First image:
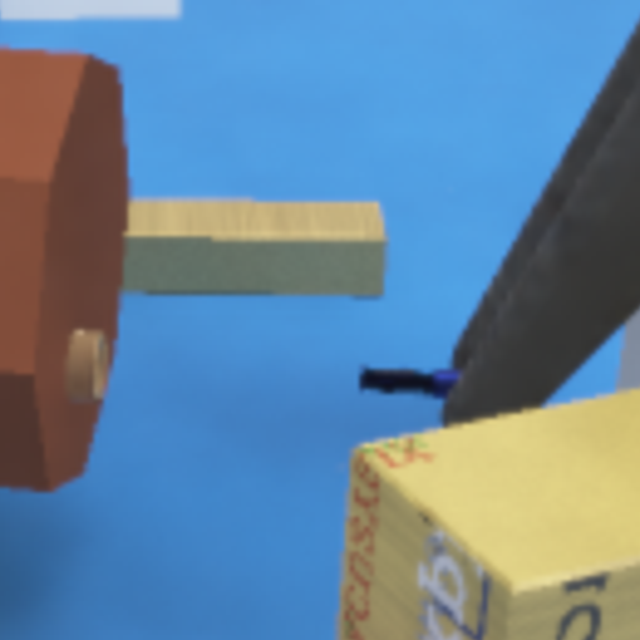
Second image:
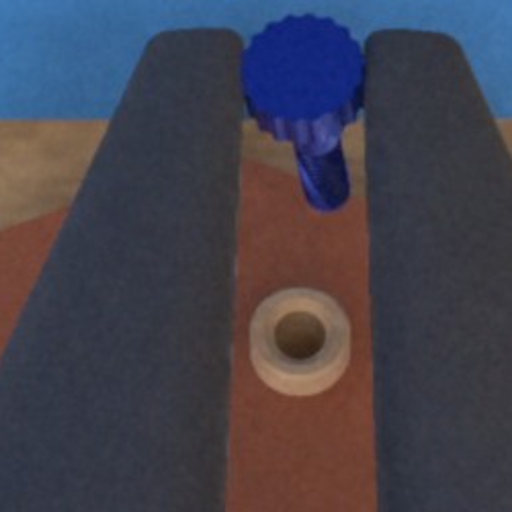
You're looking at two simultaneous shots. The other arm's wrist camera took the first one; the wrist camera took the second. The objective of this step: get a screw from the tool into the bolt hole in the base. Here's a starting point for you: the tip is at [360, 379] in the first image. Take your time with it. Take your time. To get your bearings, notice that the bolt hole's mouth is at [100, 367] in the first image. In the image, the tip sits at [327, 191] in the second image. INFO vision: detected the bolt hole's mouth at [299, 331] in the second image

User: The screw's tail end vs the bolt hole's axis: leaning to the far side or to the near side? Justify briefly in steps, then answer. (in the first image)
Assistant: If it were straight, the screw would be seen about 87° from end-on
It's seen about 91° from end-on
Its tail end leans 91 - 87 = 4° to the far side, so its tip points to the near side
Answer: Far side
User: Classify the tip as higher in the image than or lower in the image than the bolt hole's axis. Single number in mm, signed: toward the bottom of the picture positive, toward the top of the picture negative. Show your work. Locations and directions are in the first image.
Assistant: Tip at [360, 379], bolt hole at [100, 367]
Gap along the axis ≈ 35.9 mm
Pushed straight in, it lands at [96, 352]
Its miss has a component of 14.6 px toward the top of the picture
Scale that way ≈ 7.25 px/mm
Offset = 14.6 / 7.25 = 2.0 mm
Answer: -2.0
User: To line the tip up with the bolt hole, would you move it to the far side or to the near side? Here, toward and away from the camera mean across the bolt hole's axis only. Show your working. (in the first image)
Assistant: The first image: tip at [360, 379], bolt hole at [100, 367]
The second image: tip at [327, 191], bolt hole at [299, 331]
Let g be the gap along the axis, d the offset away from the first image's camera, and s the offset downward in the first image
s ≈ -2.0 mm
In the first image it looks 34.6 mm out along the axis: 0.98 g + 0.18 d = 34.6
In the second image it looks 2.7 mm across the axis (right is positive): -0.87 d + 0.49 s = 2.7
Solving: g = 36.1 mm, d = -4.2 mm
Answer: Far side
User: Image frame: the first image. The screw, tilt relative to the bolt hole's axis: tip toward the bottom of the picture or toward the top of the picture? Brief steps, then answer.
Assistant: Tip at [360, 379]
10 mm back along its center line: [436, 383]
If it were straight, that would be at [436, 386]
The difference has a component of 3.0 px toward the top of the picture
At about 7.56 px/mm, that's 3.0 / 7.56 = 0.4 mm
Its tail end leans asin(0.4 / 10) = 2° that way, so its tip points toward the bottom of the picture
Answer: Down
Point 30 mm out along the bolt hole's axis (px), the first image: [316, 389]
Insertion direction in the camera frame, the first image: [-0.97, -0.11, 0.21]
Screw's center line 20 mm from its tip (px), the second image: [301, 68]
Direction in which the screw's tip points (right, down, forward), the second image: [0.11, 0.60, 0.79]
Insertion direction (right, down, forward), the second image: [0.02, 0.60, 0.80]
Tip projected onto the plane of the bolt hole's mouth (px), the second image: [329, 367]
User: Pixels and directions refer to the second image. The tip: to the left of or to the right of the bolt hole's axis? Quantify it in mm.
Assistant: Right, 2.8 mm
